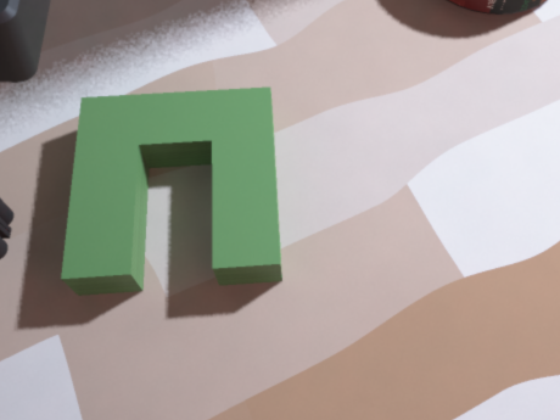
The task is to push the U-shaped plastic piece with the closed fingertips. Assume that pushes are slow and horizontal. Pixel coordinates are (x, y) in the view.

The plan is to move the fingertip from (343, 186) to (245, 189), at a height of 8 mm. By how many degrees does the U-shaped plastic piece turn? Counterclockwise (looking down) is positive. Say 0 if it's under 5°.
0
